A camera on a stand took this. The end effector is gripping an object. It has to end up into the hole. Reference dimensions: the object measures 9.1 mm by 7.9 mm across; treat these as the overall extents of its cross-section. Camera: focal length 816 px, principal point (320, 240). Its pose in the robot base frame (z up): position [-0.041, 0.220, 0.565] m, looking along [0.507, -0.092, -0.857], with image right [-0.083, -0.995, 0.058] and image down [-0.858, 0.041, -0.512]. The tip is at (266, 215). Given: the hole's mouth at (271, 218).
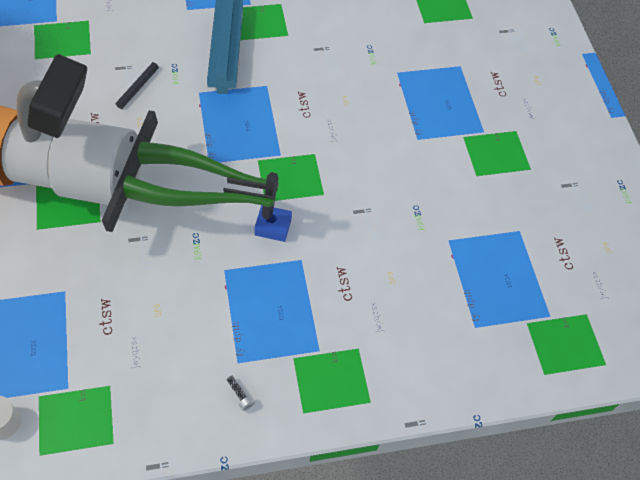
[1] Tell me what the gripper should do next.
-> Tilt the object's top 4 deg left, pivoting on its tip. Shift the object 4 mm right and 3 mm farther from the camera. Then slide it straight in.
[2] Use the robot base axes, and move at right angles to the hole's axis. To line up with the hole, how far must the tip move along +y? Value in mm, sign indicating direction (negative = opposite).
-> -4
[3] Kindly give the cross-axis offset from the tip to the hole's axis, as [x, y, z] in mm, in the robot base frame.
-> [2.4, -3.7, 0.0]
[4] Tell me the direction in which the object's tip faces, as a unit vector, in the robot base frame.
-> [0.03, 0.08, -1.00]
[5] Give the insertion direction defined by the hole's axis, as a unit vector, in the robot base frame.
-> [0.00, 0.00, -1.00]
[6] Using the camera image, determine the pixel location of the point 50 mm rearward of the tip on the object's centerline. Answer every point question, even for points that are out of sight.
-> (272, 181)
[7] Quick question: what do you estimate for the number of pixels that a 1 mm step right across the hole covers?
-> 1.2
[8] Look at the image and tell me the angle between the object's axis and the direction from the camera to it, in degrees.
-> 31 deg
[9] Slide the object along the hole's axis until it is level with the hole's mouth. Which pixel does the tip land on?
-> (266, 220)
